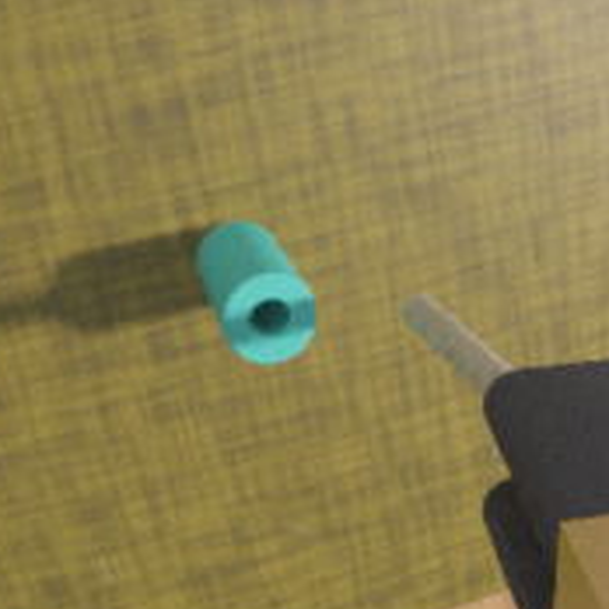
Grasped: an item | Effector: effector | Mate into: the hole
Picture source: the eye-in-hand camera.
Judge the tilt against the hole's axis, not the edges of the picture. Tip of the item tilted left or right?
Left
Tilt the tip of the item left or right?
Right
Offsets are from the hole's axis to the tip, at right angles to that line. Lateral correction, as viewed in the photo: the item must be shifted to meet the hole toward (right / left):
Left
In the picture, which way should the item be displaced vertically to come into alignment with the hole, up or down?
Down
